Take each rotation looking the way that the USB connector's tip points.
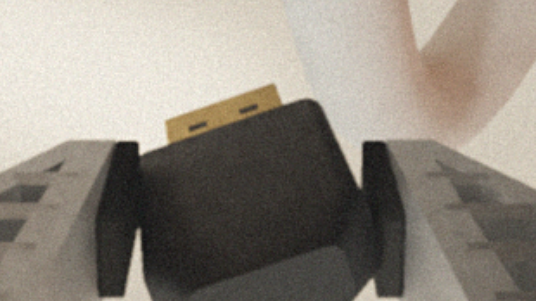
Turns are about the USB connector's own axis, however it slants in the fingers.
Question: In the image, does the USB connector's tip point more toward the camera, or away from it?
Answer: away

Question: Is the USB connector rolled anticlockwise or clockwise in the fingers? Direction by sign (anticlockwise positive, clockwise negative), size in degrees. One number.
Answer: +18
